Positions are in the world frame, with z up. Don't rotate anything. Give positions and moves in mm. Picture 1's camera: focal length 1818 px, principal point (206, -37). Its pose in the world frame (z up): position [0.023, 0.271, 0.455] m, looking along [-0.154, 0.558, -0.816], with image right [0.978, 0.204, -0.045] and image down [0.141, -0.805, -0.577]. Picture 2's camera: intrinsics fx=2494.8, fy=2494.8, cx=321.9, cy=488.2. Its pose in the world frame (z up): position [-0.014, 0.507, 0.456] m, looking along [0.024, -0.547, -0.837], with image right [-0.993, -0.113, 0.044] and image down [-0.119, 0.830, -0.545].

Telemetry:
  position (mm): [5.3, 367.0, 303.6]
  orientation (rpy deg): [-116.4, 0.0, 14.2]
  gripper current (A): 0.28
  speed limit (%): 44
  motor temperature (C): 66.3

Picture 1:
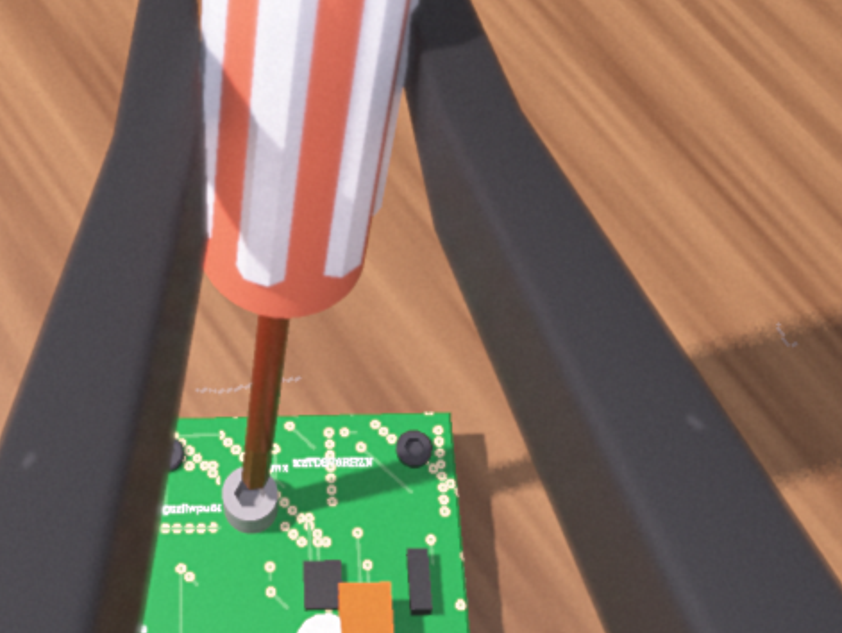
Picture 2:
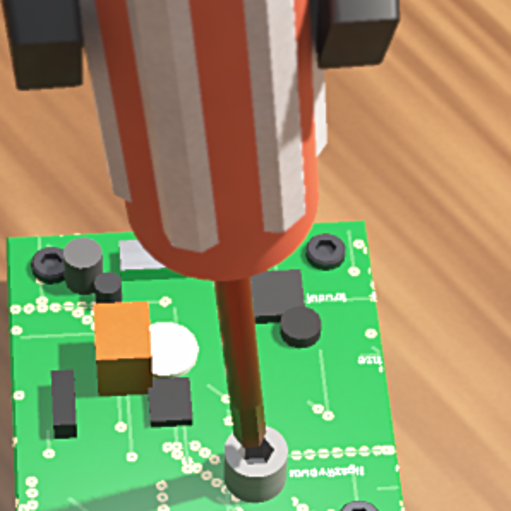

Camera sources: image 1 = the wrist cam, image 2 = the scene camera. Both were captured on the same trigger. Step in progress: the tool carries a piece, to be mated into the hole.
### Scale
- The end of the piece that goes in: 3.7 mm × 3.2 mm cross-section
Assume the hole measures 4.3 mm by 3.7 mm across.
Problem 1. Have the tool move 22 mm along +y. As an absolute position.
[5.3, 389.0, 303.6]

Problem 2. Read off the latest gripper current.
0.28 A

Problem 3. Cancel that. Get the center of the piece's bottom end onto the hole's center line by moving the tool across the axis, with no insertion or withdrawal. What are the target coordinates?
[4.6, 366.3, 303.6]
